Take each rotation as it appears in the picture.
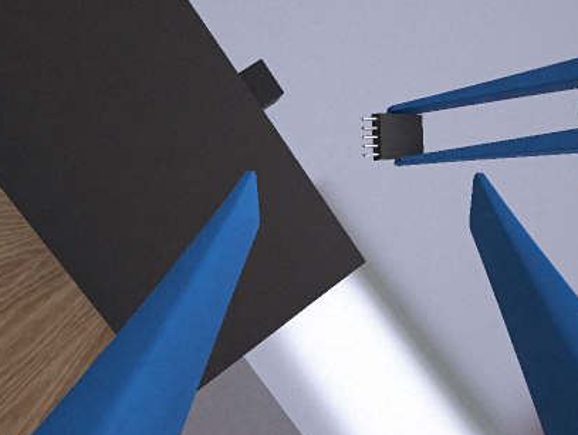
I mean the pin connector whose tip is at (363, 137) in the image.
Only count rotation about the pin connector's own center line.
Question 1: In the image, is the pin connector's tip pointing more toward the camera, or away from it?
toward
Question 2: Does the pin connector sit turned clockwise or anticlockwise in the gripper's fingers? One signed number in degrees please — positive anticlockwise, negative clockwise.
-9
